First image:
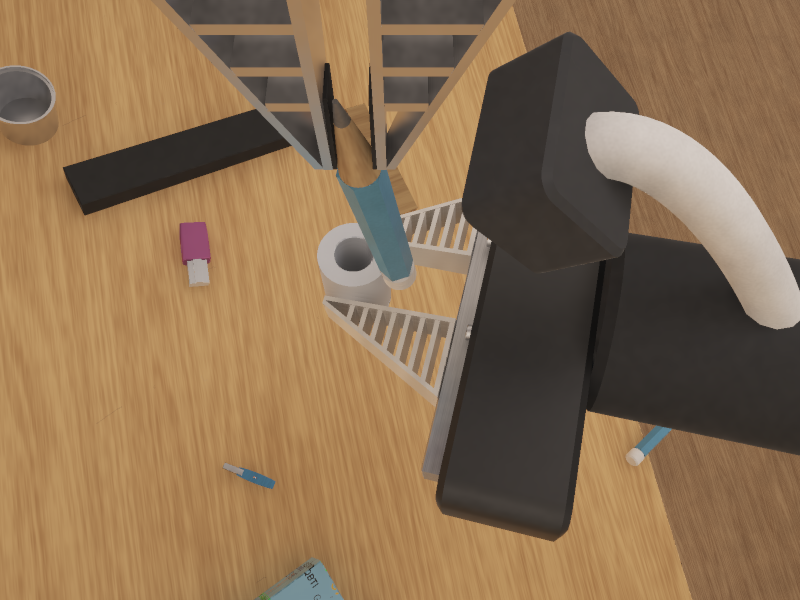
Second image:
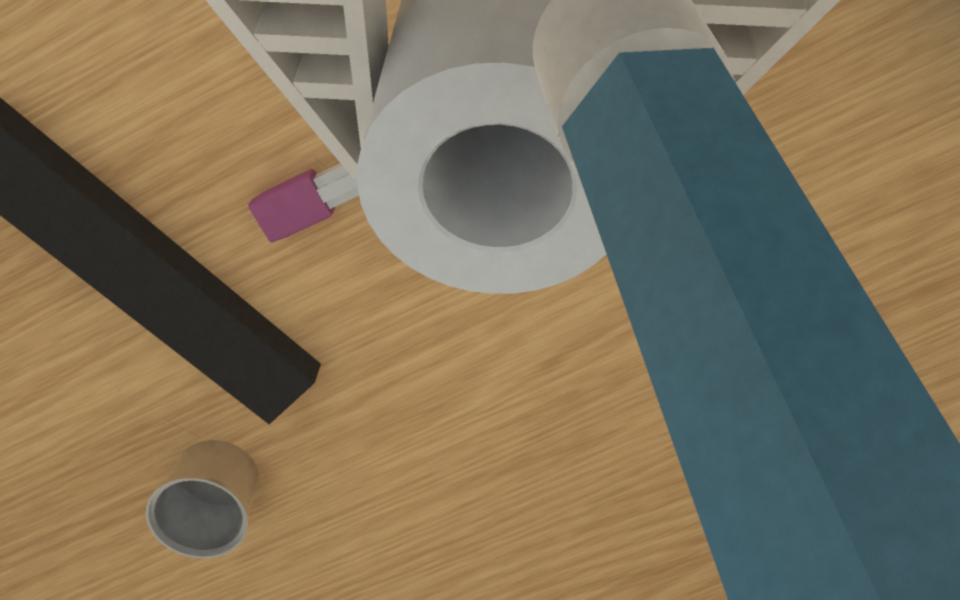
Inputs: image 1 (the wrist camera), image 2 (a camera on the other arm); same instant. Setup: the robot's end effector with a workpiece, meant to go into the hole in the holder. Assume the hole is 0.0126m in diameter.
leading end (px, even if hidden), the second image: (608, 32)
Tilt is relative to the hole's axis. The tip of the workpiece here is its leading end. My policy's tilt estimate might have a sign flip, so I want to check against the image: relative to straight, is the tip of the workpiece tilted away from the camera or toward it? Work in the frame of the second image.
The tip is tilted toward the camera.
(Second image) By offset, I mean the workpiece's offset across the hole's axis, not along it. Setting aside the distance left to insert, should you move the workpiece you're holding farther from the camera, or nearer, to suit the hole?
Farther
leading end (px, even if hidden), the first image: (400, 275)
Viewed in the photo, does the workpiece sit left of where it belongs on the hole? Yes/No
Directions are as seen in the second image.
No
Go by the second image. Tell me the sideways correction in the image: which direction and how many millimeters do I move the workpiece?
Left, 8 mm
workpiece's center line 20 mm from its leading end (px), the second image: (712, 251)
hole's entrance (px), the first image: (353, 253)
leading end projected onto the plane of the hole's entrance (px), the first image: (400, 283)
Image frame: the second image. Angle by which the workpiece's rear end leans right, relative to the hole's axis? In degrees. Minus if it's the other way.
11
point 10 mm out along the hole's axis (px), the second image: (493, 272)
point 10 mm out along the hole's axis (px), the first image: (351, 237)
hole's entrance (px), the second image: (497, 192)
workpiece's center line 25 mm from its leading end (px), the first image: (389, 247)
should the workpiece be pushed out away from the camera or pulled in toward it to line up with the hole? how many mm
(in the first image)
pushed out away from the camera, 12 mm
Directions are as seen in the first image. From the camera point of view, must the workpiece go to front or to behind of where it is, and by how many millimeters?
To behind, 12 mm
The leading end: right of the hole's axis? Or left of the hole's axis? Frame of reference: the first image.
right
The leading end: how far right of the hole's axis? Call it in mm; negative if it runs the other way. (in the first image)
14
